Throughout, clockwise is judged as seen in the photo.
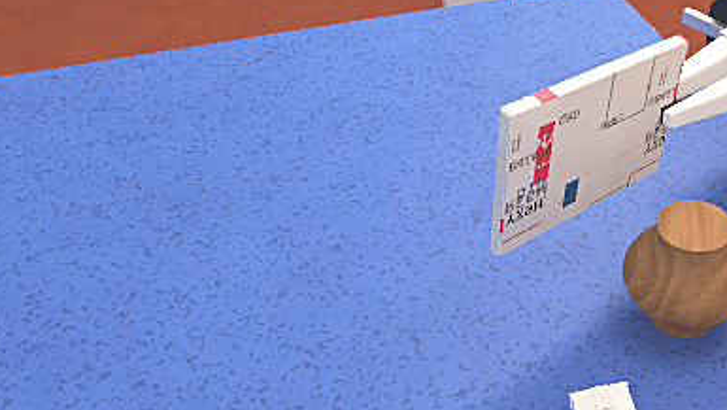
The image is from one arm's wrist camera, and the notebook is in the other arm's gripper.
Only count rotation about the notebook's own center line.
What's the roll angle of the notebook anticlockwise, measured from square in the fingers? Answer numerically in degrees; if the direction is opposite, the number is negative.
-6.8
